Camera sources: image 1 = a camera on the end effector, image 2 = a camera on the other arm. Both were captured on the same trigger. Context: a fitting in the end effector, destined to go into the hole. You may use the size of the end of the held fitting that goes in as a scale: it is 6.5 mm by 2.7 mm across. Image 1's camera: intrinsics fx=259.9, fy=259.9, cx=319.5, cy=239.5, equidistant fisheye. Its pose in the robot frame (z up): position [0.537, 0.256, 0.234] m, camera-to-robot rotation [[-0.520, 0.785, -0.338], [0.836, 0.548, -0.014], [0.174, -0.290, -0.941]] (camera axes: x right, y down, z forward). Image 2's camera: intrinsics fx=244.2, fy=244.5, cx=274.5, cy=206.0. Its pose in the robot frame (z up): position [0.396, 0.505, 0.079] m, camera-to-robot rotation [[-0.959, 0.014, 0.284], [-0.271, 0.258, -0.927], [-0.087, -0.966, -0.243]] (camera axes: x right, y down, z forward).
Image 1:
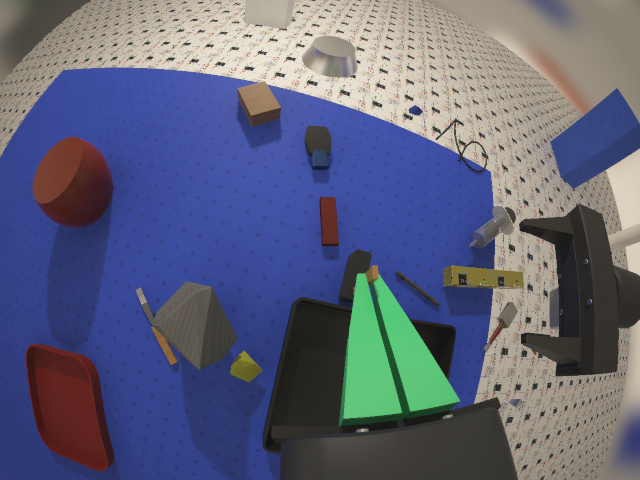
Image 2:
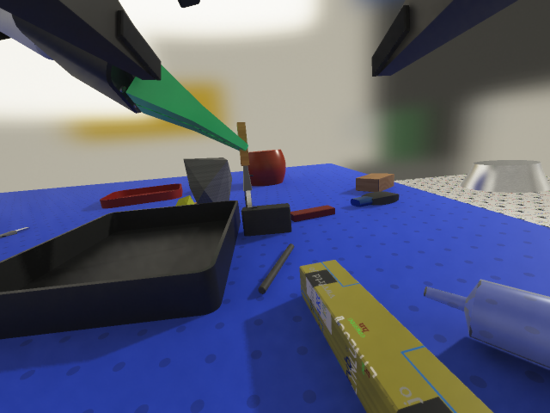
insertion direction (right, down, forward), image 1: [-0.17, 0.29, 0.94]
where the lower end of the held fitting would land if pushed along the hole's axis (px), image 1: (354, 291)
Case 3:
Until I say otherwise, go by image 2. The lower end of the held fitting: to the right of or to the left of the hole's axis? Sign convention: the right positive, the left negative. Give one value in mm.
-4.3
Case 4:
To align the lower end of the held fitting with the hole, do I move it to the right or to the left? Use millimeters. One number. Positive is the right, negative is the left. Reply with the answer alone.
4.3
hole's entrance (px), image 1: (356, 286)
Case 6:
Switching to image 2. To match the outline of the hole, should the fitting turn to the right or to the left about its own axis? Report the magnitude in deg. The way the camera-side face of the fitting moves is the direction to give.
Unclear from this view: probably between 21.0° left and 11.0° right. I'd look again from closer, or from another side.
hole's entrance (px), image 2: (254, 207)
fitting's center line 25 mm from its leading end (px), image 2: (246, 180)
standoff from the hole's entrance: 0.8 mm
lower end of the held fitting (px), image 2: (249, 207)
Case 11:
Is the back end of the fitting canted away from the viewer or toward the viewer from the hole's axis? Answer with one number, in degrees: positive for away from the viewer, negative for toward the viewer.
9.3
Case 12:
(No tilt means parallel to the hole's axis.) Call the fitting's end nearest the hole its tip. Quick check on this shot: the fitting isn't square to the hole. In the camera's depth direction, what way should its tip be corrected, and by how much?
Away from the camera, 9.3°
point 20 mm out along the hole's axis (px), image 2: (251, 186)
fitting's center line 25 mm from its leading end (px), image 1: (360, 286)
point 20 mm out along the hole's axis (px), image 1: (363, 283)
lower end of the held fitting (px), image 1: (355, 291)
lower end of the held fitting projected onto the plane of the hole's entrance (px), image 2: (249, 208)
